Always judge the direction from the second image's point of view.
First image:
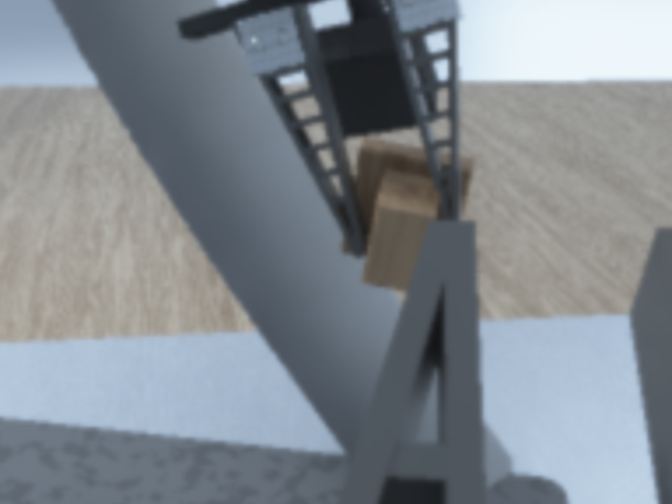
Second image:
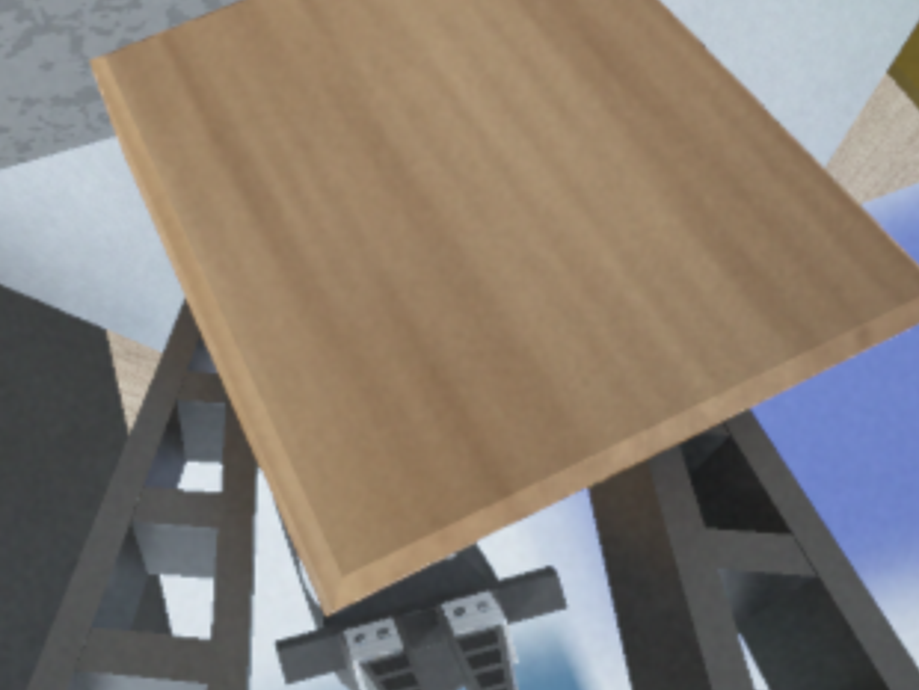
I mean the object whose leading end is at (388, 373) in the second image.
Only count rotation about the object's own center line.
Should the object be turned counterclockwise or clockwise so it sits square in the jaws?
Clockwise
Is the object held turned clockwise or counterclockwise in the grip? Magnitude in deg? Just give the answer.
27 degrees counterclockwise
